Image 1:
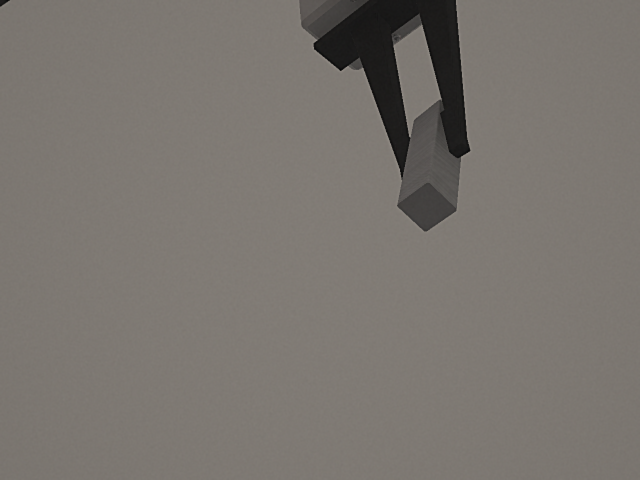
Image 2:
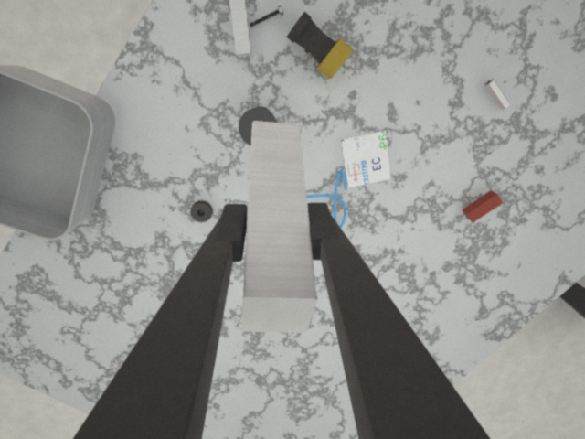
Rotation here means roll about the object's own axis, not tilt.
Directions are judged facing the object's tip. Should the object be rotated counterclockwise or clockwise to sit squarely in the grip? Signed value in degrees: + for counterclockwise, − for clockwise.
-6

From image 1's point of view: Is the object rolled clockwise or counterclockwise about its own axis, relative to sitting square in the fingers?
Counterclockwise
